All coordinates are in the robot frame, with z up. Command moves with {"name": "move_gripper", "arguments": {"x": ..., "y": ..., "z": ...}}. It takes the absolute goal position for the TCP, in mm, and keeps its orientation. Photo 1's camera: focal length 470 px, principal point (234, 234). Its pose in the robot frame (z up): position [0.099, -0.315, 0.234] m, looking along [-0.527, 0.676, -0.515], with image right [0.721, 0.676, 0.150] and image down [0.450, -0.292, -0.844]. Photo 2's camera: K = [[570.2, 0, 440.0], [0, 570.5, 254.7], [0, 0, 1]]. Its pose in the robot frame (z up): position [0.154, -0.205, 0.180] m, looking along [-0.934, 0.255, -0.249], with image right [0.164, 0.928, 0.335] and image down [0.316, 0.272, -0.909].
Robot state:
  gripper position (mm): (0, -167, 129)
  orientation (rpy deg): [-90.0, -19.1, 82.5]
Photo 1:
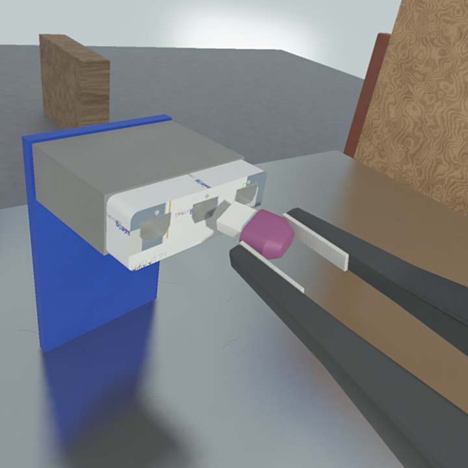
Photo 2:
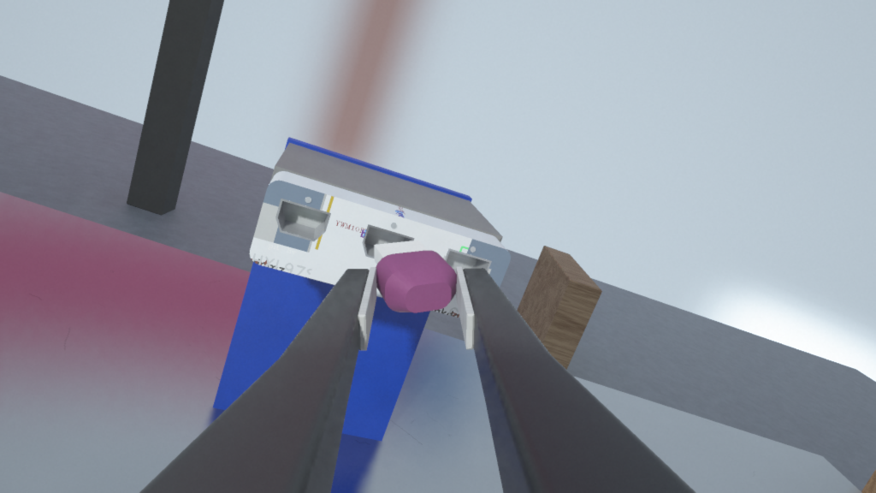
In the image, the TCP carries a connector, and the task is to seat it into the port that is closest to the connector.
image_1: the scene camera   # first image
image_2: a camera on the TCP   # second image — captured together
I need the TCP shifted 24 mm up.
{"name": "move_gripper", "arguments": {"x": 0, "y": -167, "z": 153}}
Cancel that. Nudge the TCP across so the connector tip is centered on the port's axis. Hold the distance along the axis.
{"name": "move_gripper", "arguments": {"x": 0, "y": -169, "z": 128}}
